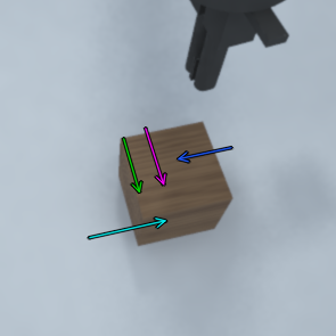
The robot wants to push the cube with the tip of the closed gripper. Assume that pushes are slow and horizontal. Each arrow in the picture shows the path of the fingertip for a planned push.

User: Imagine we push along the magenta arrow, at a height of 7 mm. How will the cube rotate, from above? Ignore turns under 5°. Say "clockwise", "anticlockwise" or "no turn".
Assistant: no turn
